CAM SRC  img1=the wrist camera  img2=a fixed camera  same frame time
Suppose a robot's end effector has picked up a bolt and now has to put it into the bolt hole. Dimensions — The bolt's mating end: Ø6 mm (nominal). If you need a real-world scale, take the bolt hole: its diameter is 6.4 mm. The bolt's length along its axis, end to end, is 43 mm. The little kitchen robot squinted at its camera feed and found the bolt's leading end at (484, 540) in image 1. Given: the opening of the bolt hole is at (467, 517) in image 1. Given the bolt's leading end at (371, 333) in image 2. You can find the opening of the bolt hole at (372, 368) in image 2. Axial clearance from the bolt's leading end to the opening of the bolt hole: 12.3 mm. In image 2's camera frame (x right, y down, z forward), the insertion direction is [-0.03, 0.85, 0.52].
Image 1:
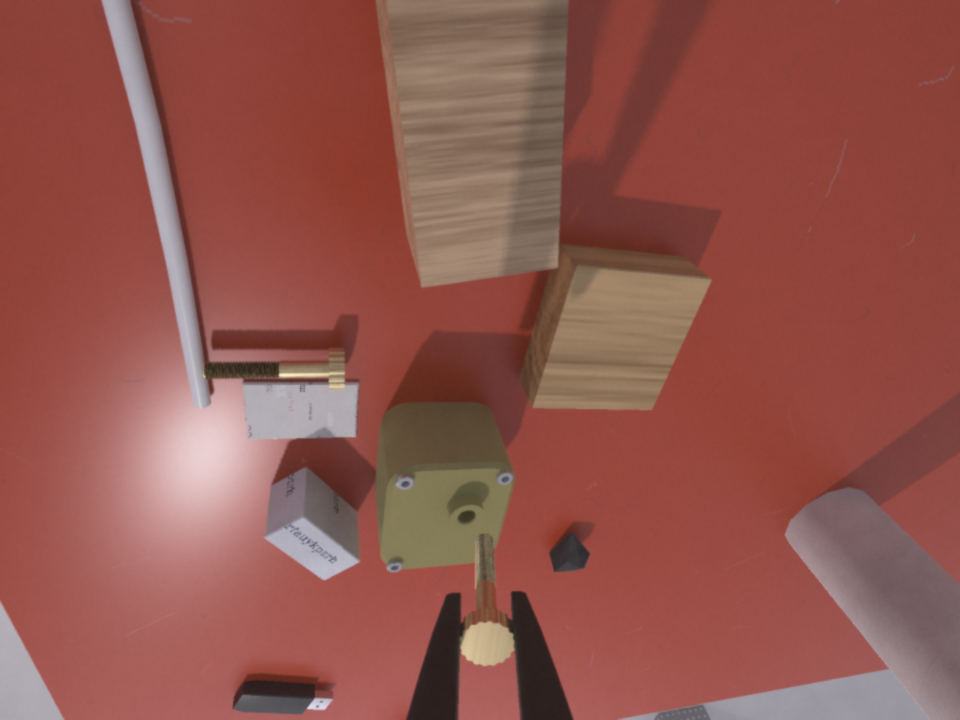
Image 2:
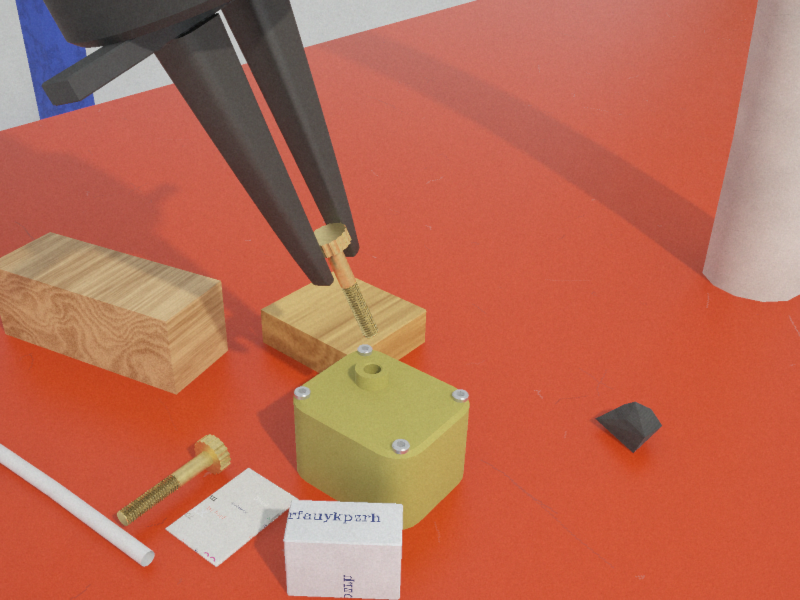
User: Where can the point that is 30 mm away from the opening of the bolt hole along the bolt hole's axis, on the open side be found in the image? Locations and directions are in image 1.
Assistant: (486, 594)
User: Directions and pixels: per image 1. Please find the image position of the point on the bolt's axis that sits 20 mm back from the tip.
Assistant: (485, 581)
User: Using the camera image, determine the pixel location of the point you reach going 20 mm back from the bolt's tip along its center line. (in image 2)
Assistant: (351, 289)
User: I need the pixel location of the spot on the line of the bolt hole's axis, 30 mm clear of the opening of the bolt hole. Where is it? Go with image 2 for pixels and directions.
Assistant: (373, 297)
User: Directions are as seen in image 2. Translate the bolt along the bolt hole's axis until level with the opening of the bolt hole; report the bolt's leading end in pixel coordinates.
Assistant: (370, 361)
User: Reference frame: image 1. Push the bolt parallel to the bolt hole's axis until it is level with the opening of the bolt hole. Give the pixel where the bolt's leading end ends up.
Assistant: (476, 510)
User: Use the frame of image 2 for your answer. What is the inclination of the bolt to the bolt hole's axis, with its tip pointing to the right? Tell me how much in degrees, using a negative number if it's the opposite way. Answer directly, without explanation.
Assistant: 21.0
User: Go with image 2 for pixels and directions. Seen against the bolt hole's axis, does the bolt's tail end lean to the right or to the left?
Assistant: Left
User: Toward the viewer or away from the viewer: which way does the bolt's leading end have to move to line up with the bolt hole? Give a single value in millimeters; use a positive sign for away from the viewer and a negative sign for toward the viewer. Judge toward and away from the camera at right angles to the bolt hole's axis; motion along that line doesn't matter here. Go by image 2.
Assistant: -4
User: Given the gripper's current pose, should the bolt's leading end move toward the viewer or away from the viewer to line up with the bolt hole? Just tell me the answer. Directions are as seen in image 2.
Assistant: Toward
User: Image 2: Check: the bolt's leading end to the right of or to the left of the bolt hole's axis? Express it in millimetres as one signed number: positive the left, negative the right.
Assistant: 1
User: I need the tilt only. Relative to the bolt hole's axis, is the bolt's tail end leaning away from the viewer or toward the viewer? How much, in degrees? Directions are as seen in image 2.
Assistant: 1.5° toward
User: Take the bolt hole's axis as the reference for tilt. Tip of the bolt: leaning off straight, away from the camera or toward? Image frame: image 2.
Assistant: Away
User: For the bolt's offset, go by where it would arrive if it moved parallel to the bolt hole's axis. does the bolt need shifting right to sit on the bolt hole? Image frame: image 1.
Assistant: no
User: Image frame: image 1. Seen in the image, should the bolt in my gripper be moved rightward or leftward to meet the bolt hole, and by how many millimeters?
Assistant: Leftward, 4 mm
